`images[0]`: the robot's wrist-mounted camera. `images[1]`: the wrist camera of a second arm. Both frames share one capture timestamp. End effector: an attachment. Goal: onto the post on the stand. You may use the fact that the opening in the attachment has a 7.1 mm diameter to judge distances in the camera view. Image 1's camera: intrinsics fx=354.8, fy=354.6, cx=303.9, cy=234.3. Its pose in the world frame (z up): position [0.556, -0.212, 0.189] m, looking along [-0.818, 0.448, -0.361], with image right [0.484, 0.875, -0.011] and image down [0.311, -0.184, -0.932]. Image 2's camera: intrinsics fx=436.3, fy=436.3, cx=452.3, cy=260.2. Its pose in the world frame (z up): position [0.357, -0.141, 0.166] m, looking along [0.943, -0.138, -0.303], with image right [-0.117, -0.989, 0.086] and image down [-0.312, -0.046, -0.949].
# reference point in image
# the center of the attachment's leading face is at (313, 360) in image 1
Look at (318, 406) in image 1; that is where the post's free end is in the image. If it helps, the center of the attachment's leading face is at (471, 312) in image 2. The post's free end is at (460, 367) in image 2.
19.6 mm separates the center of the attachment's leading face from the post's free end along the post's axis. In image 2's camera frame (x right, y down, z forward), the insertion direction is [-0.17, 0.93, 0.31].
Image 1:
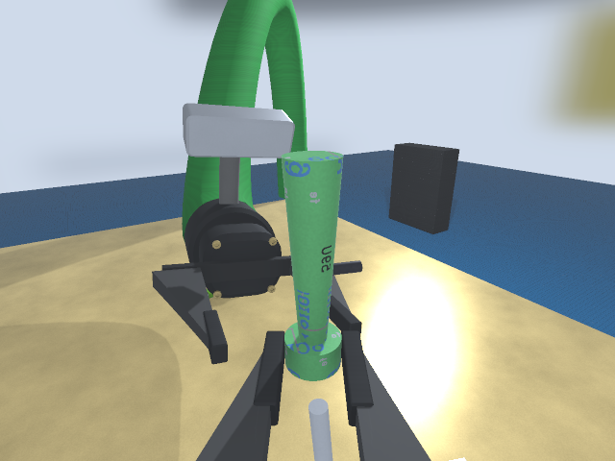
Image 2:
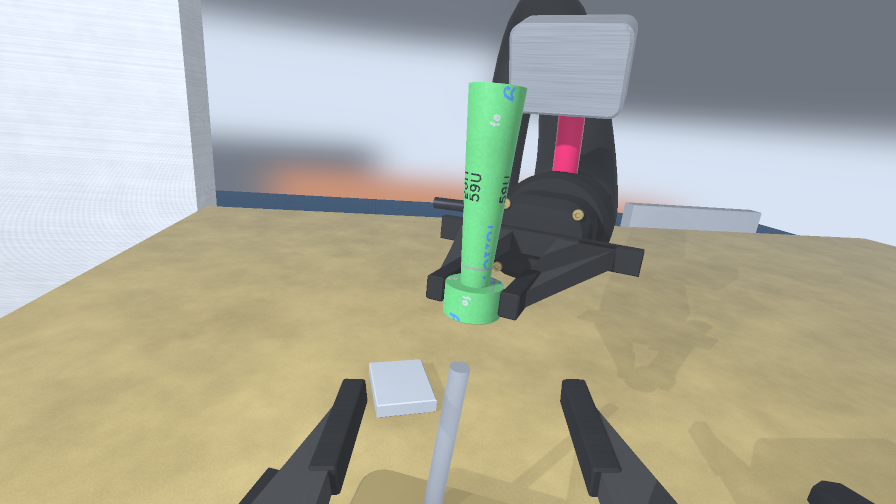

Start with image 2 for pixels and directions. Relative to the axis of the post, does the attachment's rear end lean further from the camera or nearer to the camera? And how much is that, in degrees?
Further, 1.3°

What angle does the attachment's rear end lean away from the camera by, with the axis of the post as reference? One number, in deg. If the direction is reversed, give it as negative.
1.3
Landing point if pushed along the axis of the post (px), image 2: (460, 367)
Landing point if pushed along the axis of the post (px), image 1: (317, 406)
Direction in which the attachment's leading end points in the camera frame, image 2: [-0.10, 0.95, 0.29]
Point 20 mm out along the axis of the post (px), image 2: (471, 311)
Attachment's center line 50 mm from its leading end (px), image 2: (491, 144)
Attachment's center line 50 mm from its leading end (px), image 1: (312, 212)

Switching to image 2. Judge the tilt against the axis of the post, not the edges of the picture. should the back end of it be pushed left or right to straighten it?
right

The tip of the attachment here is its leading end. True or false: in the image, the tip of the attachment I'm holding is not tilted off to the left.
True
